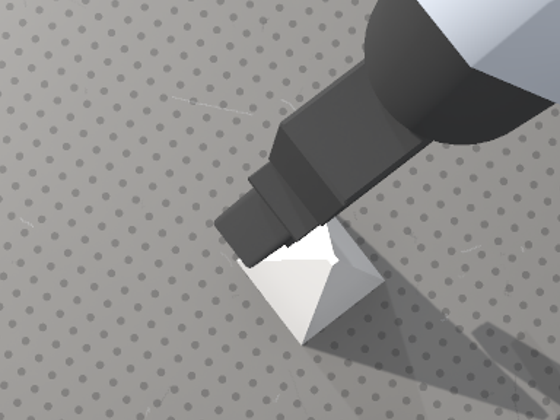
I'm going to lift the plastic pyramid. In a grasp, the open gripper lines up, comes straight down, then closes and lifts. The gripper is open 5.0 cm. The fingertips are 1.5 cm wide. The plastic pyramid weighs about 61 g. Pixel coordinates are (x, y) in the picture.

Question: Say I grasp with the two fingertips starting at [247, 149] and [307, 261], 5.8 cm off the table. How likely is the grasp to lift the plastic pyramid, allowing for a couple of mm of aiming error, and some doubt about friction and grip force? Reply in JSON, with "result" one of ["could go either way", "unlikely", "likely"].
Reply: {"result": "unlikely"}
